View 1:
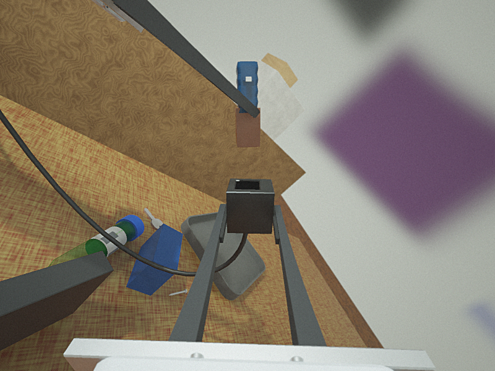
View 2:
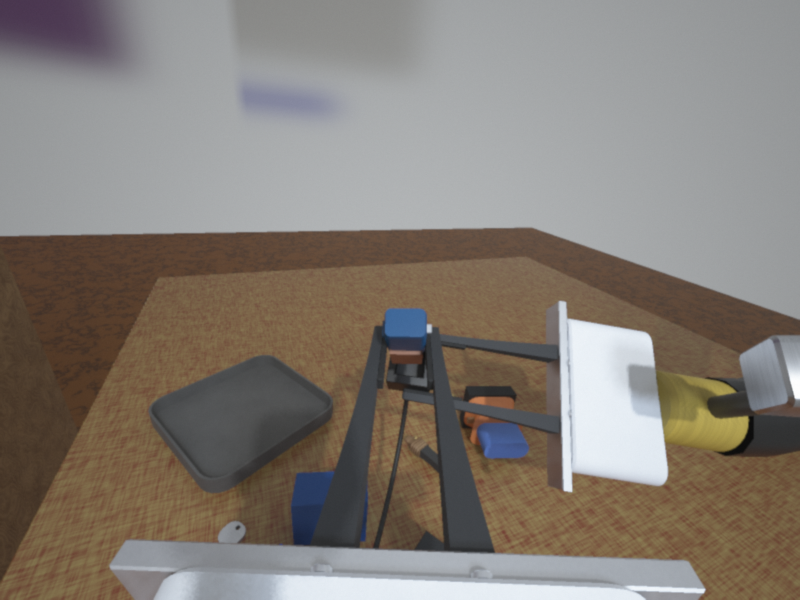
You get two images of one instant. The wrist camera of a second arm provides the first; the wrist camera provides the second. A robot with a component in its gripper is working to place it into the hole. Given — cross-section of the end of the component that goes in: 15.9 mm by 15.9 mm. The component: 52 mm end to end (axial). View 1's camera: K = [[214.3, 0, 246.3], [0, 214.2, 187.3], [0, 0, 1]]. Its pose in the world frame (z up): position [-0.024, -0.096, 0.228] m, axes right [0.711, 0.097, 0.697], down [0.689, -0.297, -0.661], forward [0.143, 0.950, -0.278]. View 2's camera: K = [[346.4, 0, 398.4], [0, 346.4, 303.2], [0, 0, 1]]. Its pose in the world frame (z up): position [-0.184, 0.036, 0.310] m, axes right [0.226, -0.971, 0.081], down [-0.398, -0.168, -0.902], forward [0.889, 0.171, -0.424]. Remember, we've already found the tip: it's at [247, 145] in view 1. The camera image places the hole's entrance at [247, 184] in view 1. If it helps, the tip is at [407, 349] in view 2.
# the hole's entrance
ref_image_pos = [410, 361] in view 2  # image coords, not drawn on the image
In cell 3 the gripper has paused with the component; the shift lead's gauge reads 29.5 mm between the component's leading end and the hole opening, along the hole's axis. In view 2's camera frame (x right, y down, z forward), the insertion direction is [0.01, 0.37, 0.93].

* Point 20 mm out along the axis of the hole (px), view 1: [247, 159]
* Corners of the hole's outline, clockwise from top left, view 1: [236, 180], [259, 180], [259, 189], [234, 188]
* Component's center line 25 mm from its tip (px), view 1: [247, 108]
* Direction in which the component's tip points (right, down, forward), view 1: [0.01, 0.93, 0.36]
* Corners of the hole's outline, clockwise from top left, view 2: [398, 345], [426, 349], [423, 377], [394, 373]
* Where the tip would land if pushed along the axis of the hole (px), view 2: [406, 361]
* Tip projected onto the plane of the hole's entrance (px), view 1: [247, 183]
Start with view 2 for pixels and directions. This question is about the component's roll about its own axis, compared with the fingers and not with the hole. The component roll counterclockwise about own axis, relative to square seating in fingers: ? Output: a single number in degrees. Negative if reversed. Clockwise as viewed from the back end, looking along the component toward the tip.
0
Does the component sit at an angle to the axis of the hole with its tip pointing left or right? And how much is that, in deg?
1 degree right
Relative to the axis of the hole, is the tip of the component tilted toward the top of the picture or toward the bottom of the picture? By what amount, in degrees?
1 degree up
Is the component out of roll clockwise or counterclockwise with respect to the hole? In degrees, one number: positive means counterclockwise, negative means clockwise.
7
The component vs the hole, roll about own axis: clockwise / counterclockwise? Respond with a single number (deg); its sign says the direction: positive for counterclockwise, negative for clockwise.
7
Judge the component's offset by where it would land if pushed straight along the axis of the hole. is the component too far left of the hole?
yes
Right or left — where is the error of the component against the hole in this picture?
Left
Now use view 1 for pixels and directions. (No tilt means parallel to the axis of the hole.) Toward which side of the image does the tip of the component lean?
Right
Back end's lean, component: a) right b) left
b
